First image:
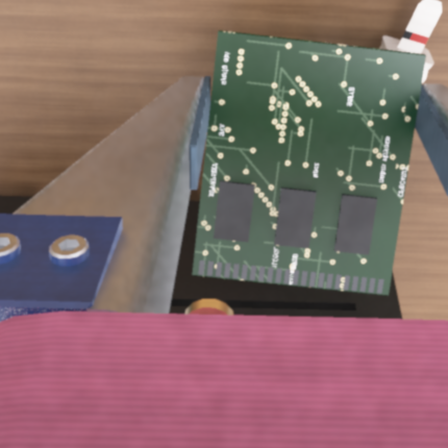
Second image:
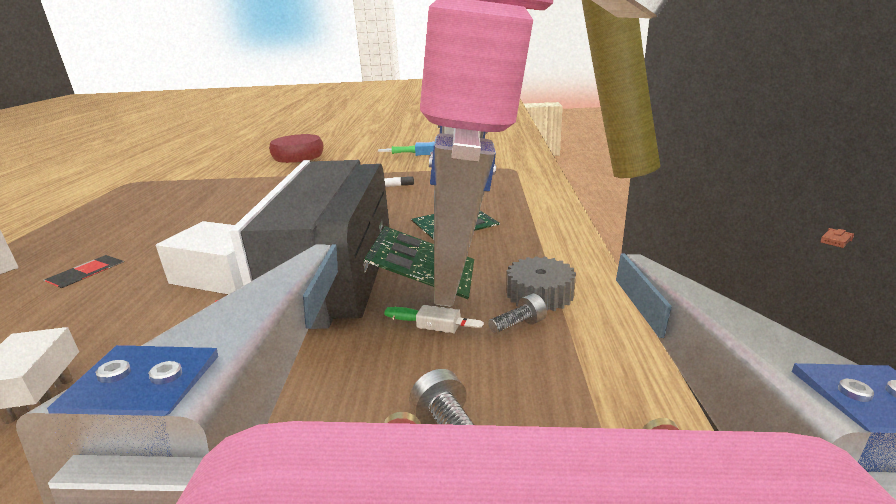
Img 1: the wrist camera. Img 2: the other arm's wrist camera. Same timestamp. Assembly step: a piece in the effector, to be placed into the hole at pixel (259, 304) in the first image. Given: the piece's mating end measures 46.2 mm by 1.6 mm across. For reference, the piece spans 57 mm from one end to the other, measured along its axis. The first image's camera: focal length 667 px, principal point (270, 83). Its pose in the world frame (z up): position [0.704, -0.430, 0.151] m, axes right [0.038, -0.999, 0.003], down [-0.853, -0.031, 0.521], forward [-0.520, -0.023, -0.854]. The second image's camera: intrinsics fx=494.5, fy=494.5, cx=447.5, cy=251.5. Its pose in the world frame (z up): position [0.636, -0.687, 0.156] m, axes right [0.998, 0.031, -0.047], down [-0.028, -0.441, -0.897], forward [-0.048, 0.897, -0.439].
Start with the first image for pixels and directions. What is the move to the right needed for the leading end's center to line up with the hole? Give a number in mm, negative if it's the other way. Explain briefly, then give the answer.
Leading end at (290, 284), hole at (259, 304)
Gap along the axis ≈ 8.0 mm
Pushed straight in, it lands at (288, 307)
Its miss has a component of 29.7 px to the right
Scale that way ≈ 4.14 px/mm
Offset = 29.7 / 4.14 = 7.2 mm
Answer: -7.2
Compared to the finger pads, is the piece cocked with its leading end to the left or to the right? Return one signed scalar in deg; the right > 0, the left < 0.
-5
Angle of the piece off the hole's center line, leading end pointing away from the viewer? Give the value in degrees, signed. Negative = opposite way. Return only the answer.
-22
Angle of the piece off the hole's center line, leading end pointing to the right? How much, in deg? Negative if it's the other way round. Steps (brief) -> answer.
Leading end at (290, 284)
50 mm back along its center line: (318, 75)
If it were straight, that would be at (304, 106)
The difference has a component of 15.0 px to the right
At about 4.78 px/mm, that's 15.0 / 4.78 = 3.1 mm
Its rear end leans asin(3.1 / 50) = 4° that way, so its leading end points to the left
Answer: -4
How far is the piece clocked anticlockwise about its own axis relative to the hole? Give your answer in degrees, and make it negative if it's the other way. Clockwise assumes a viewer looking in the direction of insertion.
-1
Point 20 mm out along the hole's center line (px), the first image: (261, 244)
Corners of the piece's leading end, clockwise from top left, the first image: (194, 272), (385, 292), (386, 295), (193, 275)
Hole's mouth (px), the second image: (363, 238)
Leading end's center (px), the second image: (374, 242)
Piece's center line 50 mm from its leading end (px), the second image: (459, 273)
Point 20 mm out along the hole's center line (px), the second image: (397, 237)
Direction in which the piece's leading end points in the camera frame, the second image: [-0.94, -0.35, -0.04]
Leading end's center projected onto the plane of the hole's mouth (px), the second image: (360, 242)
